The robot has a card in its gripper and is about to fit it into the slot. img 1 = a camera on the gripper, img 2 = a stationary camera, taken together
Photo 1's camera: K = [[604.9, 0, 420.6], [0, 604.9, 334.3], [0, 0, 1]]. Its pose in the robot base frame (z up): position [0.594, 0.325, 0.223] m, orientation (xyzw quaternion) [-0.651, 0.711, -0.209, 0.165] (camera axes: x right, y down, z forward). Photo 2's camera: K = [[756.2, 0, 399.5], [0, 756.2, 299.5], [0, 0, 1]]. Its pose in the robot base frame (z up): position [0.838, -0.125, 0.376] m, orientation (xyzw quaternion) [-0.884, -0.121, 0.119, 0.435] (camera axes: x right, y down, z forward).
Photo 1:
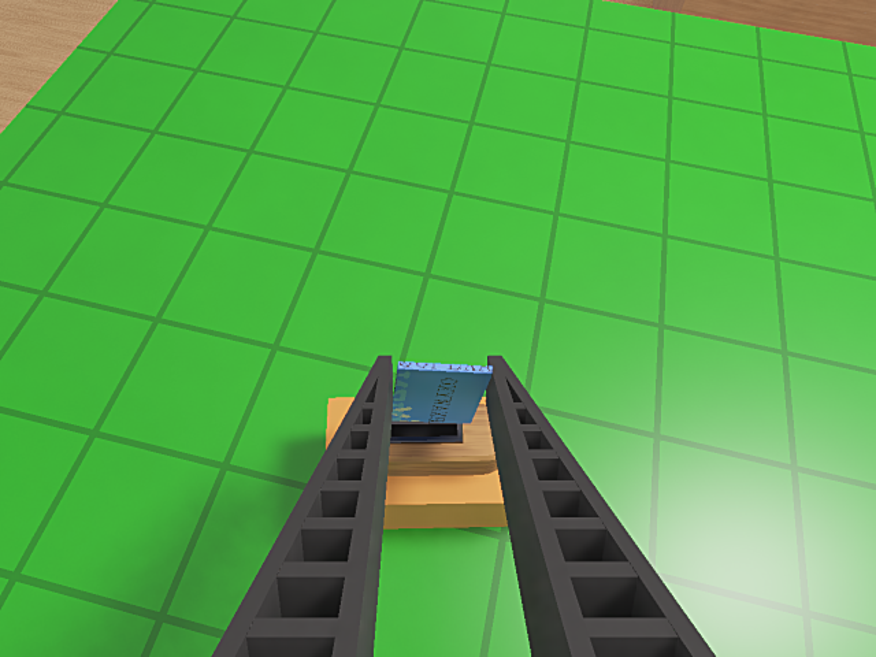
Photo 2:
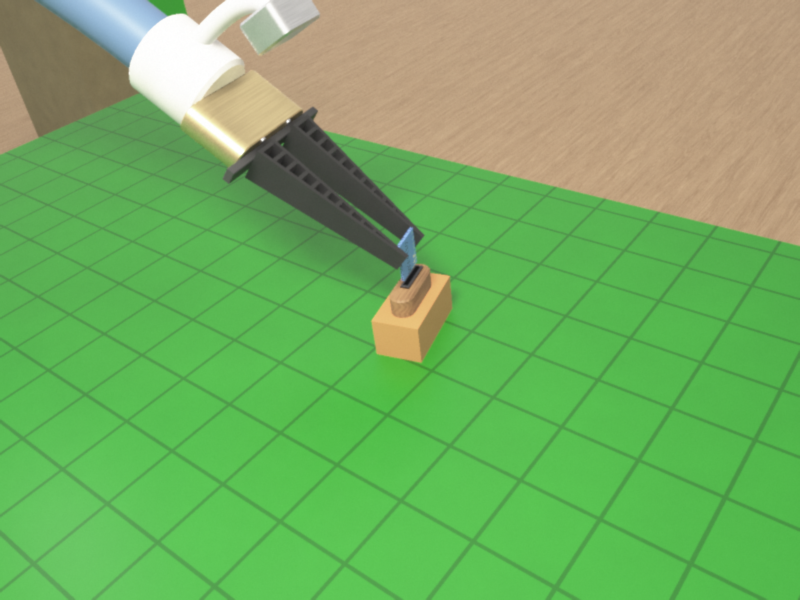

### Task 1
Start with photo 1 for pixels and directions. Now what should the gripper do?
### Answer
Tilt the card's top 4° left, pivoting on its bottom. Move the card 4.3 mm left and 1.2 mm closer to the camera. Then push it straight in.
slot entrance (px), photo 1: (415, 430)
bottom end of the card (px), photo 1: (430, 419)
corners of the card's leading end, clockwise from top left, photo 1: (390, 414), (470, 417), (470, 424), (390, 420)
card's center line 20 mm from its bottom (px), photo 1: (439, 388)
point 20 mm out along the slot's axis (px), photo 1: (417, 403)
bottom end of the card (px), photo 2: (409, 271)
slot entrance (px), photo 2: (411, 275)
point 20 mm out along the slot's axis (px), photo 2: (409, 253)
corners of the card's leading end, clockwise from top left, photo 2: (414, 261), (416, 261), (404, 281), (401, 280)
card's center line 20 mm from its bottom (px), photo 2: (406, 250)
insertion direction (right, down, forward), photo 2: [0.11, 0.80, 0.59]
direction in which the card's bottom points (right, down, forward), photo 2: [0.11, 0.75, 0.65]
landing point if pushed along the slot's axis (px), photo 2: (410, 278)
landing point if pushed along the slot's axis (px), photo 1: (429, 428)
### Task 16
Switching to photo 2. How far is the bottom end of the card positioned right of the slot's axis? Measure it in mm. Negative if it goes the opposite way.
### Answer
-1.3
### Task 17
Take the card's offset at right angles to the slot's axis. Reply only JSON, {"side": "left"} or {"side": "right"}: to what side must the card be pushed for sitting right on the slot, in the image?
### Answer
{"side": "right"}
